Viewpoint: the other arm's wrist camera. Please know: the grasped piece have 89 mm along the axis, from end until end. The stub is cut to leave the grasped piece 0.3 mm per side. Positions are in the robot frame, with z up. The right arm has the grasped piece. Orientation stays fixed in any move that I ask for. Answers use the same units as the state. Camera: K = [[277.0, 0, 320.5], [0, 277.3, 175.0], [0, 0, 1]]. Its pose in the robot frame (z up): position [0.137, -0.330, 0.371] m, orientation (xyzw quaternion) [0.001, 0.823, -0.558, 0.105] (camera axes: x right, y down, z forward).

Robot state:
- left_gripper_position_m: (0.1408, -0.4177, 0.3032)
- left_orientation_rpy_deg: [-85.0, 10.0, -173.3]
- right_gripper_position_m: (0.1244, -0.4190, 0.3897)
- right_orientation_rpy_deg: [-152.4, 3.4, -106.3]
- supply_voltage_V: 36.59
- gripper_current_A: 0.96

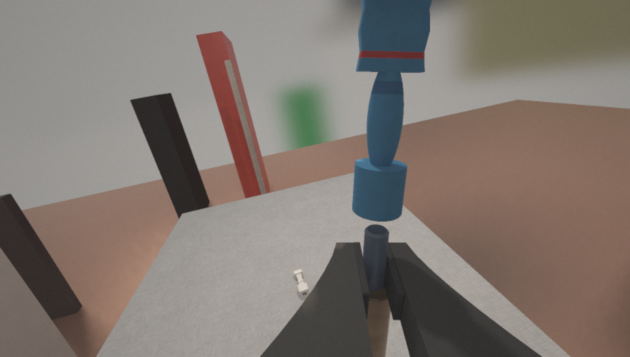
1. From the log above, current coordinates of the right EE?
(0.1244, -0.4190, 0.3897)
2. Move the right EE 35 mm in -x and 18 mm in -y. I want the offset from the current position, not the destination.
(-0.0350, -0.0180, 0.0000)
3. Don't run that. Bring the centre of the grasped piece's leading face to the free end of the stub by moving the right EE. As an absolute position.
(0.1250, -0.4162, 0.3843)
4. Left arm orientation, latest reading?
[-85.0, 10.0, -173.3]
